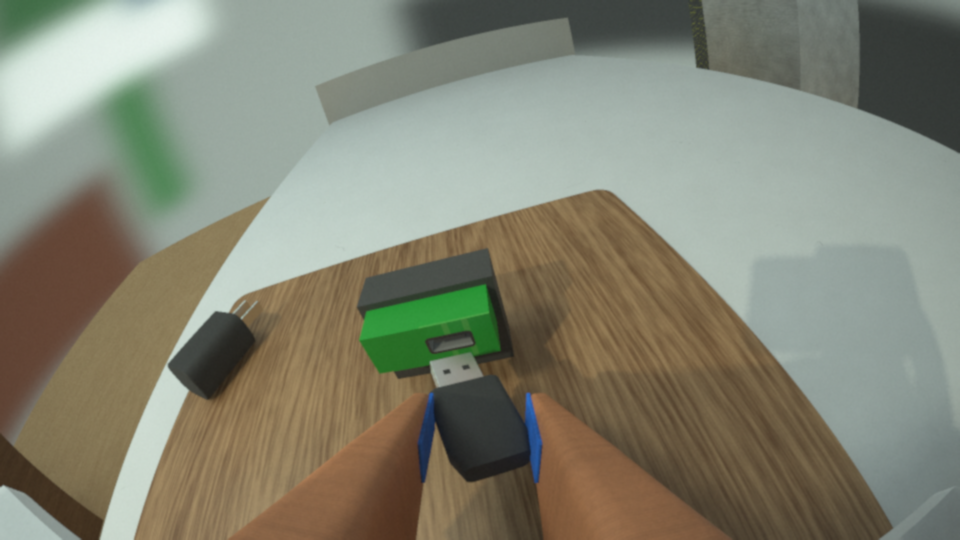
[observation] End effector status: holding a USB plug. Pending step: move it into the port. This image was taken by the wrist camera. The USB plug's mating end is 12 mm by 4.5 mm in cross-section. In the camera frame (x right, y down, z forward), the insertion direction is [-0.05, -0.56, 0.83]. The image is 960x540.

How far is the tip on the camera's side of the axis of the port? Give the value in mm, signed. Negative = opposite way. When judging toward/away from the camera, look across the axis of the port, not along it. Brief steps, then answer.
Tip at [451, 362], port at [450, 342]
Gap along the axis ≈ 7.8 mm
Pushed straight in, it lands at [451, 342]
Its miss has a component of 0.2 px away from the camera
Scale that way ≈ 2.4 px/mm
Offset = 0.2 / 2.4 = 0.1 mm
=> -0.1

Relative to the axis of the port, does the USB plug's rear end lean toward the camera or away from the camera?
toward

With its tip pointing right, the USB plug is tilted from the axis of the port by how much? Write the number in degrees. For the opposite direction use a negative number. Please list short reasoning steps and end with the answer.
Tip at [451, 362]
30 mm back along its center line: [488, 444]
If it were straight, that would be at [451, 456]
The difference has a component of 36.2 px right
At about 4.41 px/mm, that's 36.2 / 4.41 = 8.2 mm
Its rear end leans asin(8.2 / 30) = 16° that way, so its tip points left
=> -16

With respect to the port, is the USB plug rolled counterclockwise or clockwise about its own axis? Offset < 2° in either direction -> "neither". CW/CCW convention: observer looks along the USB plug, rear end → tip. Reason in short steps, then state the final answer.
Across its tip, its midline runs from [430, 366] to [471, 357]
Matched to the port, that would run from [431, 370] to [470, 353]
So it's rolled about 14° clockwise
=> clockwise
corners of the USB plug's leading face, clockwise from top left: [429, 360], [471, 351], [471, 363], [431, 372]
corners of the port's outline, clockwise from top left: [427, 340], [468, 332], [473, 344], [433, 352]
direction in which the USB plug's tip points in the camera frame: [-0.33, -0.45, 0.83]
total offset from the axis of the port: 0.2 mm
